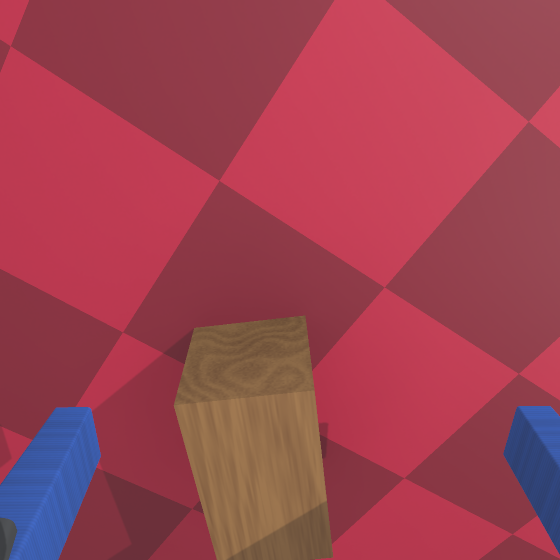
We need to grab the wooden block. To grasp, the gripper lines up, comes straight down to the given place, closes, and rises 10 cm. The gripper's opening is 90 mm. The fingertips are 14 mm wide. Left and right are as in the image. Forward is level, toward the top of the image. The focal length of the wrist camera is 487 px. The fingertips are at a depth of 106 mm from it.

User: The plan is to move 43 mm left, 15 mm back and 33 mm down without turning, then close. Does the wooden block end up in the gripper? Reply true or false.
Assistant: false

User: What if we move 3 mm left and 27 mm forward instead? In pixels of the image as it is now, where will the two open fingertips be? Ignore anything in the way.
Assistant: (56, 323) and (523, 324)

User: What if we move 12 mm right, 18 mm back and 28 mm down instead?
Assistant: (181, 410) and (495, 409)
